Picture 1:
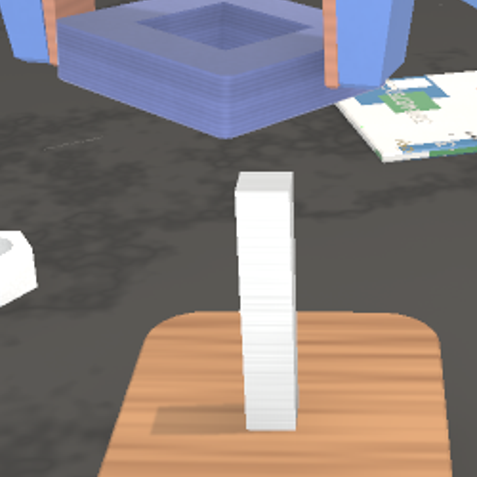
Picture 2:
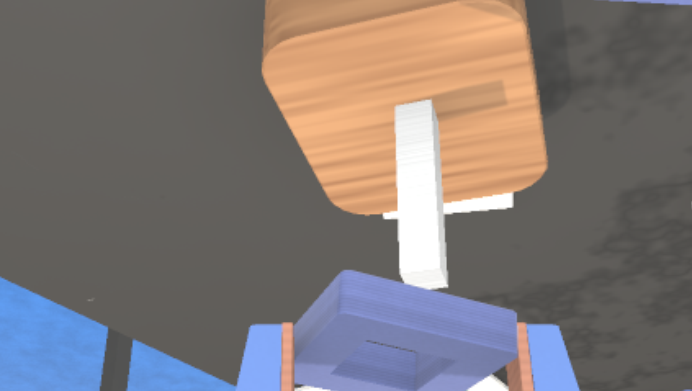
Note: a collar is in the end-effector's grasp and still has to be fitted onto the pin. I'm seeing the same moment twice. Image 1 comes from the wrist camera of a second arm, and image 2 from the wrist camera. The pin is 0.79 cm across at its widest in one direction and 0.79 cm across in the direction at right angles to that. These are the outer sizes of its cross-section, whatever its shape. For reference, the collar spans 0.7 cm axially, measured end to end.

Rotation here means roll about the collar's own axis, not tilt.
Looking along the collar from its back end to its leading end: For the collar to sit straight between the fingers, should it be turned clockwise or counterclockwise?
counterclockwise
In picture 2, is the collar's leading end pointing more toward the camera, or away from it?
away
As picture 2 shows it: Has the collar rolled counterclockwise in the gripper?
no
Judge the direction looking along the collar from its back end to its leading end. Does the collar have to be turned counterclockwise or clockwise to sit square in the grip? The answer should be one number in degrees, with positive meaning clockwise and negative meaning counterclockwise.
-20.5
